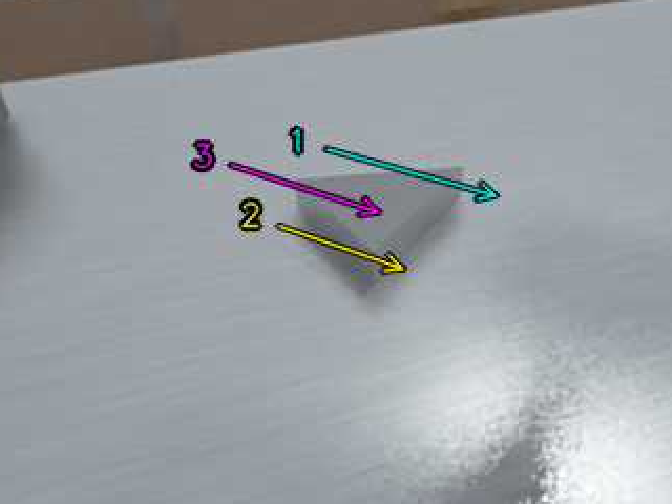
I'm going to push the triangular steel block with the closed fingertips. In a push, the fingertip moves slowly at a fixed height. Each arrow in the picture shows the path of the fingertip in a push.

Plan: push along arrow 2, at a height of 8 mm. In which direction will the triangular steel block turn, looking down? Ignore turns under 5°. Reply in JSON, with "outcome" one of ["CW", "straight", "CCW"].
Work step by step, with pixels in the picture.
The push goes from (278, 225) to (402, 268).
In the picture, it goes mostly right.
The center of mass is at (377, 211).
The push's line passes below the center of mass.
Pushing right, below the center of mass, turns it counterclockwise.
Answer: {"outcome": "CCW"}
